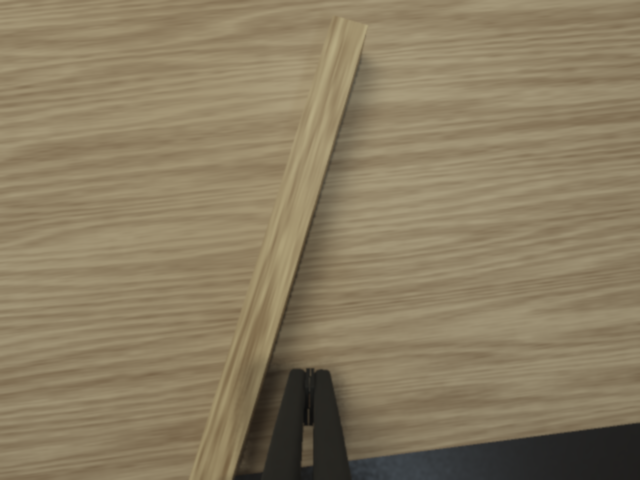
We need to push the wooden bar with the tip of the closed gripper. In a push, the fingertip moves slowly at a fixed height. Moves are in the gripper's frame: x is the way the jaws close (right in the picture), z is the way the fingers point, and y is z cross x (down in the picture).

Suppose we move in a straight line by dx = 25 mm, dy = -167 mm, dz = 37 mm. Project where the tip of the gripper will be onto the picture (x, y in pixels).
(372, 28)

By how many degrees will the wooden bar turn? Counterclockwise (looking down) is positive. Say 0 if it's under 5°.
0

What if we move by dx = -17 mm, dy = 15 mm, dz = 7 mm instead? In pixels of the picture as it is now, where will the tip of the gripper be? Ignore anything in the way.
(273, 406)
